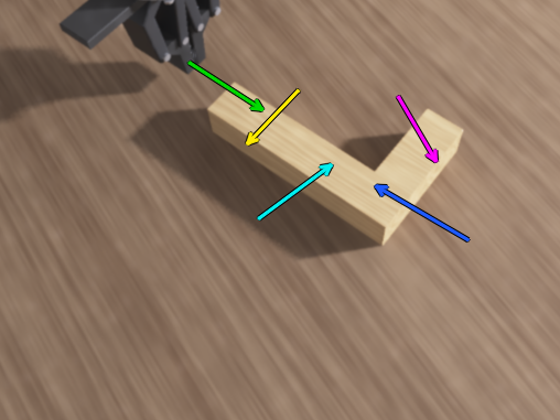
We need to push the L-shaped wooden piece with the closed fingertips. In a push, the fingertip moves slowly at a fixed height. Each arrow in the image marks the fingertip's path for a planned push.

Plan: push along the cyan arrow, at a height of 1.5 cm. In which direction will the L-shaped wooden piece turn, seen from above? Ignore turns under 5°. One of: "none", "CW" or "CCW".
none
